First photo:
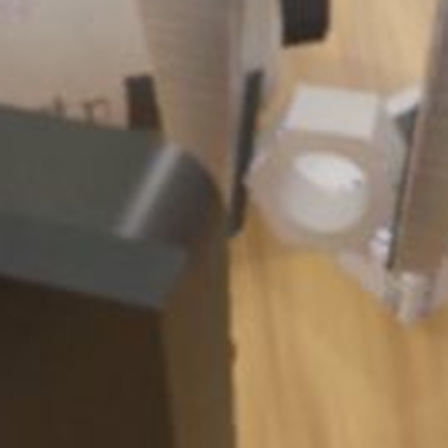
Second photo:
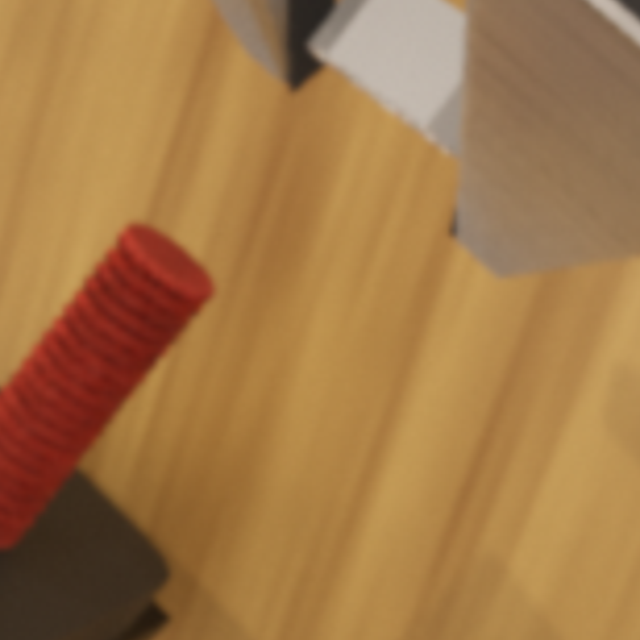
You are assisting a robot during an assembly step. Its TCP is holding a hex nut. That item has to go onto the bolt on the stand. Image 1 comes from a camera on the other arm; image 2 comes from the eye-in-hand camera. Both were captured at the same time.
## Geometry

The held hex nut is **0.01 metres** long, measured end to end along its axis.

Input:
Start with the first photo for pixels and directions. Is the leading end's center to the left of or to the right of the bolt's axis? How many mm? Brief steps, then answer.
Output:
Leading end at (323, 193), bolt at (194, 340)
Gap along the axis ≈ 26.6 mm
Pushed straight on, it lands at (266, 335)
Its miss has a component of 64.8 px right
Scale that way ≈ 8.22 px/mm
Offset = 64.8 / 8.22 = 7.9 mm
Answer: 7.9 mm right
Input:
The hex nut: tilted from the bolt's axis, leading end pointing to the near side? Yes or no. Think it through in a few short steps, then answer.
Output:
Leading end at (323, 193)
10 mm back along its center line: (334, 152)
If it were straight, that would be at (341, 146)
The difference has a component of 7.3 px to the far side
At about 5.53 px/mm, that's 7.3 / 5.53 = 1.3 mm
Its tail end leans asin(1.3 / 10) = 7° that way, so its leading end points to the near side
Answer: Yes
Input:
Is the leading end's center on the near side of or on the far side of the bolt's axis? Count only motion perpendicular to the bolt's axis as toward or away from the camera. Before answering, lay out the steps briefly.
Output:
The first photo: leading end at (323, 193), bolt at (194, 340)
The second photo: leading end at (396, 112), bolt at (172, 257)
Let g be the gap along the axis, d the offset away from the first photo's camera, and s the offset to the right in the first photo
s ≈ 7.9 mm
In the first photo it looks 25.0 mm out along the axis: 0.79 g - 0.62 d + 0.02 s = 25.0
In the second photo it looks 23.7 mm out along the axis: 0.96 g + 0.28 d - 0.01 s = 23.7
Solving: g = 26.6 mm, d = -6.2 mm
Answer: Near side
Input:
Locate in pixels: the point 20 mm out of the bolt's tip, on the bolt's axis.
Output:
(242, 233)
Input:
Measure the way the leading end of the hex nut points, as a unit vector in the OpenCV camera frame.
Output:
[-0.17, 0.69, -0.70]
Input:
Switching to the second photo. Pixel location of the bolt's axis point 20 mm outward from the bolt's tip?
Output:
(295, 105)
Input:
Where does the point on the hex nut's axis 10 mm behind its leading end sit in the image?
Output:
(459, 27)
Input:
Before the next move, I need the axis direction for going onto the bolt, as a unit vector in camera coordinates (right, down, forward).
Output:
[-0.62, 0.70, 0.34]
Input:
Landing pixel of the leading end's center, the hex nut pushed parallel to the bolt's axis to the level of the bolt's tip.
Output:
(221, 320)
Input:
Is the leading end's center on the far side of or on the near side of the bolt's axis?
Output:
Near side
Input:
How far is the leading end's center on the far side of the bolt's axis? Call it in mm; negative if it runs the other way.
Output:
-6.5
